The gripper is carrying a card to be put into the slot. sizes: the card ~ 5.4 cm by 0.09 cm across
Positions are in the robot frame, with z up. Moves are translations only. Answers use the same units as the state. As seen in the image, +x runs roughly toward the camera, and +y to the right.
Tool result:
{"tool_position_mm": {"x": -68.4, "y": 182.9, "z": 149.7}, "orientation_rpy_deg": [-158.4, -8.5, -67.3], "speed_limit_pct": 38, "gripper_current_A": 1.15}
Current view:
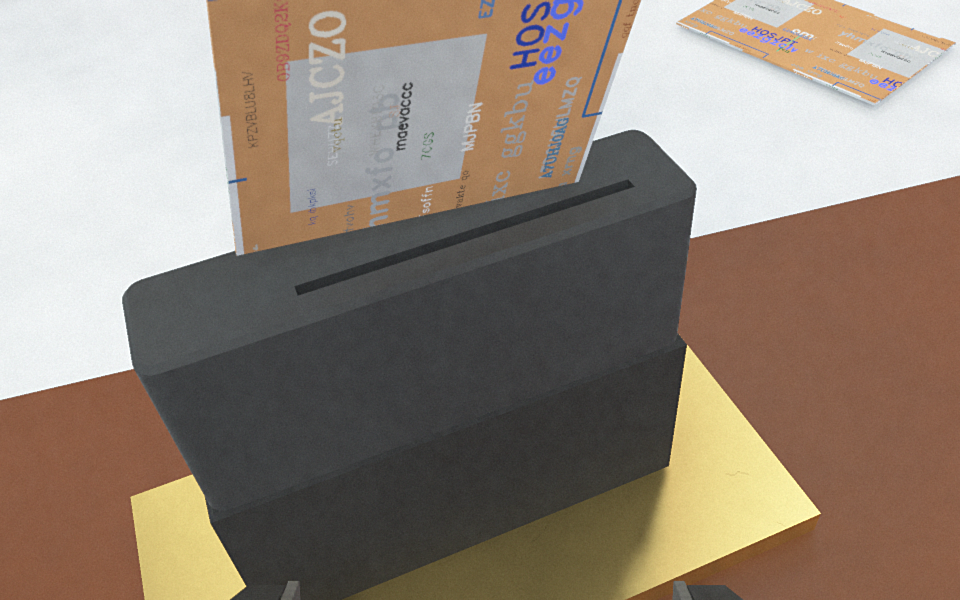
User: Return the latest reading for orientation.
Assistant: [-158.4, -8.5, -67.3]
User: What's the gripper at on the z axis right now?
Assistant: 149.7
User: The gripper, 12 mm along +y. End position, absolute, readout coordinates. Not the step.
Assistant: {"x": -68.4, "y": 194.9, "z": 149.7}
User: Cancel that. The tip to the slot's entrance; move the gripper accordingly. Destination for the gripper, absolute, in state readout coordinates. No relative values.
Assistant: {"x": -69.0, "y": 190.3, "z": 144.6}
